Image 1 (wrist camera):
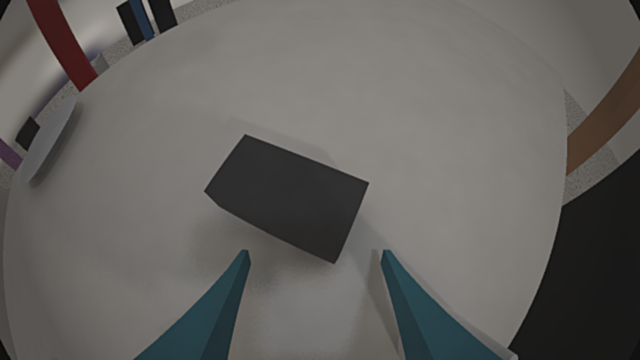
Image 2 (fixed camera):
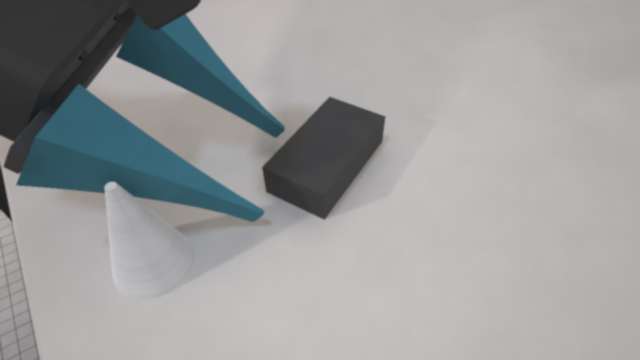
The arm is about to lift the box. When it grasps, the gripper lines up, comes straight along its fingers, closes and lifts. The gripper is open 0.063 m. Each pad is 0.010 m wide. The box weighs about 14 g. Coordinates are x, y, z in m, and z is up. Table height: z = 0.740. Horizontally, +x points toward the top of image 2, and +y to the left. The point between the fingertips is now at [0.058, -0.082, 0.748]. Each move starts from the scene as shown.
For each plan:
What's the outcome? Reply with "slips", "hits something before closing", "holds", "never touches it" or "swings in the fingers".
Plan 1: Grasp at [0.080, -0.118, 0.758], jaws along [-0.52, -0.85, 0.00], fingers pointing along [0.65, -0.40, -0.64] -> holds
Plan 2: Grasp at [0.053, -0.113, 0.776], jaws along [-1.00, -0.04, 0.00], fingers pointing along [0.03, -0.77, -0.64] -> never touches it
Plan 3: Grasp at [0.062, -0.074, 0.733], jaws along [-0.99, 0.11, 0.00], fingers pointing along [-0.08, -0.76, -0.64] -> hits something before closing
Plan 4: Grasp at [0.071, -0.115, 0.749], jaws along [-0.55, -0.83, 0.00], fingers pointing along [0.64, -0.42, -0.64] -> holds
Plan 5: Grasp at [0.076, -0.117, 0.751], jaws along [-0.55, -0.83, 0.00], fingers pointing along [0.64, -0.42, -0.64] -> holds
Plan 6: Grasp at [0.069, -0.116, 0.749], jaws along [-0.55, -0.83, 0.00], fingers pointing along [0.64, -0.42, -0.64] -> holds
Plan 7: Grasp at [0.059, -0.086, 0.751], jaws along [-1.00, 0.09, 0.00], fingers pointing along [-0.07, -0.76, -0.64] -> slips
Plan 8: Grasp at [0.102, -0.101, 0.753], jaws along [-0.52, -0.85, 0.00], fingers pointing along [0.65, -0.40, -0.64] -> hits something before closing
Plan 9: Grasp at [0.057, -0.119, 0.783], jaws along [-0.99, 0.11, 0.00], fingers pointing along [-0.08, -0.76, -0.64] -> never touches it
